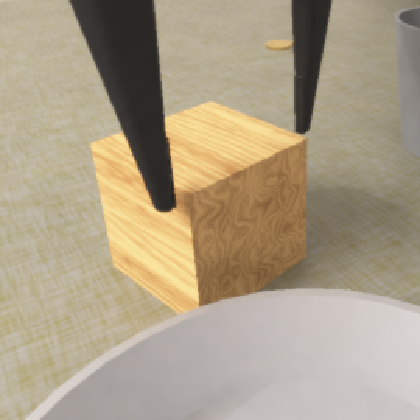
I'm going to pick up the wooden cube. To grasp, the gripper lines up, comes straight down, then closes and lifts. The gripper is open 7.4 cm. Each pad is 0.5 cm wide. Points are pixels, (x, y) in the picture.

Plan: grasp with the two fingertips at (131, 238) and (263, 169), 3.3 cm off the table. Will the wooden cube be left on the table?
No
